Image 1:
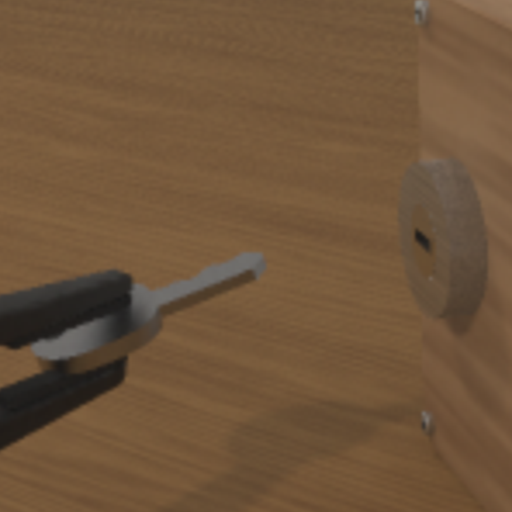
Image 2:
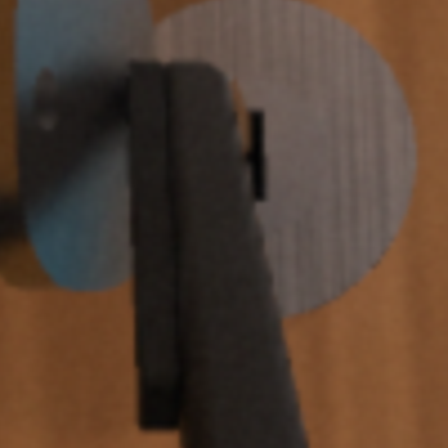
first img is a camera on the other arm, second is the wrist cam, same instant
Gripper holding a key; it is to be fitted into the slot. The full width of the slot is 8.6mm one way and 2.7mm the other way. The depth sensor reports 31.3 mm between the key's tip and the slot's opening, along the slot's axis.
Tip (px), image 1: (263, 260)
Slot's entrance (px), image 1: (423, 240)
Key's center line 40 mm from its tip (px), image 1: (62, 340)
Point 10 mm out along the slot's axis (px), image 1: (373, 246)
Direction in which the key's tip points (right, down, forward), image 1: [0.91, -0.35, 0.21]
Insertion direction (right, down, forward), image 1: [0.96, -0.08, 0.26]
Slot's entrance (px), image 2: (250, 156)
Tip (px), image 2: (233, 130)
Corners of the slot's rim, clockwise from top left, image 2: (234, 110), (263, 109), (267, 202), (238, 203)
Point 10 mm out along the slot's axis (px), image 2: (246, 148)
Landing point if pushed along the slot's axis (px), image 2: (250, 156)
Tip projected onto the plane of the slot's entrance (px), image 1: (423, 241)
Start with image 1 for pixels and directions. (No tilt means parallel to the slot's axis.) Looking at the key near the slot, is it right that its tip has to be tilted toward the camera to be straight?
No
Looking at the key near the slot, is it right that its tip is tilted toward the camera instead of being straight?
Yes
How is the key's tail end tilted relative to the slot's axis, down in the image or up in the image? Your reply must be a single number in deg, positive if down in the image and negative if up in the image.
16
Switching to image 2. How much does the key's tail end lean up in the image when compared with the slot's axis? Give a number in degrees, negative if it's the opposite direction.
-1
